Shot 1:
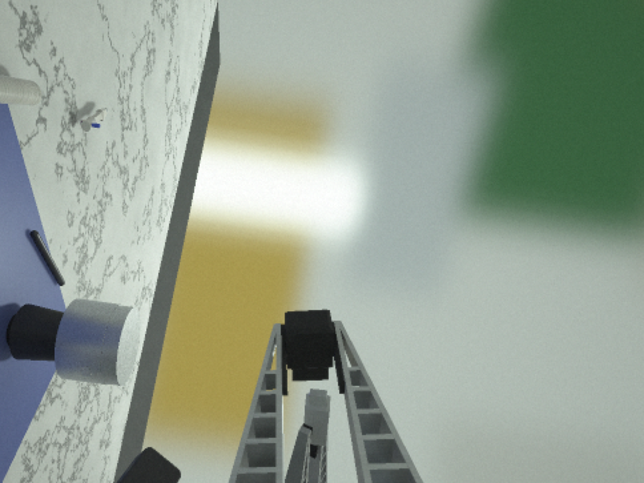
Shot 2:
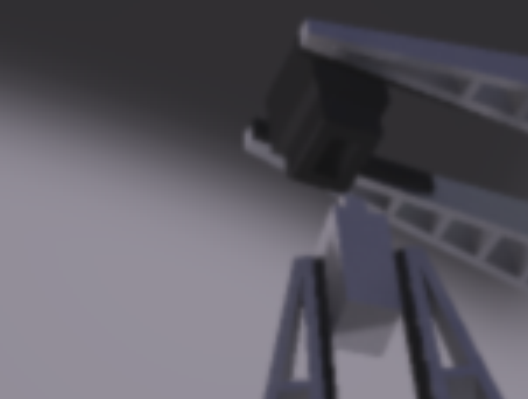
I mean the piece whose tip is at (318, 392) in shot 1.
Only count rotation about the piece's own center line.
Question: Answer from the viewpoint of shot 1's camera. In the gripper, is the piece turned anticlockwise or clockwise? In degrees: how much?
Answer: 21.2 deg anticlockwise

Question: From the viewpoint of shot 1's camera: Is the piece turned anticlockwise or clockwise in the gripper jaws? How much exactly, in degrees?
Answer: 21.2 deg anticlockwise

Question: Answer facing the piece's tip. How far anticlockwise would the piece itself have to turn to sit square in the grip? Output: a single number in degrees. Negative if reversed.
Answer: -21.2

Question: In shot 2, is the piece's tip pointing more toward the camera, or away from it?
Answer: away

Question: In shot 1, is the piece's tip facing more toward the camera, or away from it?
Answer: toward
